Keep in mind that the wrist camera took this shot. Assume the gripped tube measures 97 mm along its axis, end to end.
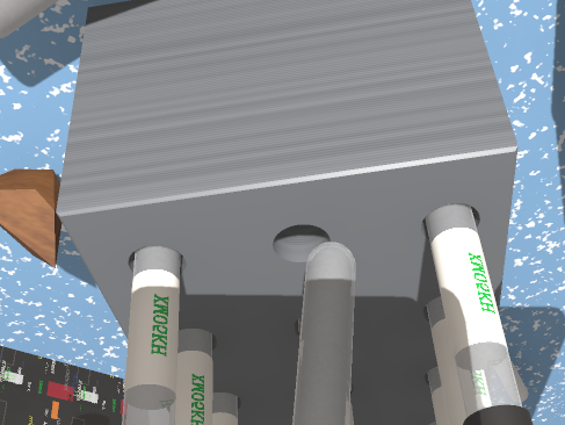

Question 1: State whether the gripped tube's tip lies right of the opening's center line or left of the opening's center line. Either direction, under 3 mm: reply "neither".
Right
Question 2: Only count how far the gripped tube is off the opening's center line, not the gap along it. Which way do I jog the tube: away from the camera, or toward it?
away
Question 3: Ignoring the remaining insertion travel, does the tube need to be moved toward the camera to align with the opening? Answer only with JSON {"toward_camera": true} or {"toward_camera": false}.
{"toward_camera": false}
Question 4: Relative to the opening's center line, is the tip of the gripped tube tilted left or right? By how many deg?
Right, 8°
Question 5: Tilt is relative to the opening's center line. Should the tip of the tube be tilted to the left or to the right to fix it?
The tip should be tilted to the left.
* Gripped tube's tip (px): (332, 247)
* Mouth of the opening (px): (301, 243)
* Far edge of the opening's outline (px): (303, 262)
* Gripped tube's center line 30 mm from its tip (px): (322, 399)
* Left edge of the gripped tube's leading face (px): (321, 247)
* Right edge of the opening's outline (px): (330, 240)
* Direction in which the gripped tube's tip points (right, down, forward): [0.08, -0.82, 0.57]
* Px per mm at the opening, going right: 5.4
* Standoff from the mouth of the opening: 6.1 mm
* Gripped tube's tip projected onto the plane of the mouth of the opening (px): (329, 221)
